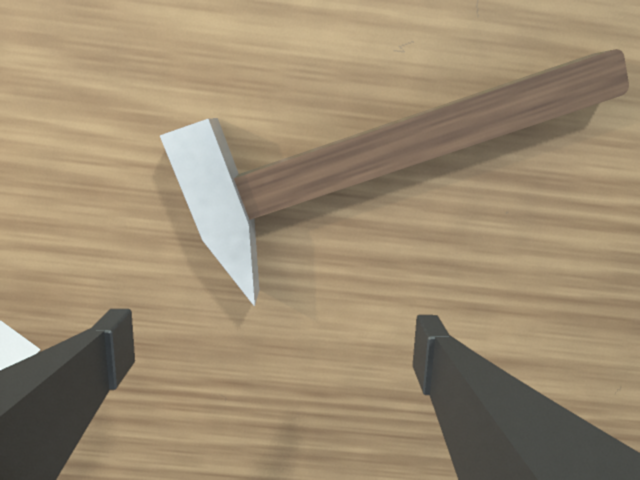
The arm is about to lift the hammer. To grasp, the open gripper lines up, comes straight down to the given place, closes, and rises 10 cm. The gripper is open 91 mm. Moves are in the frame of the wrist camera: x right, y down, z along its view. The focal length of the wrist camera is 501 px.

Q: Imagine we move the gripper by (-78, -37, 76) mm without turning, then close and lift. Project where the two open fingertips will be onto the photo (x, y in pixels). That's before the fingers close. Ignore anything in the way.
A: (29, 227) and (221, 232)

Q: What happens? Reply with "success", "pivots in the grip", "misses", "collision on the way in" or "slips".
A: collision on the way in
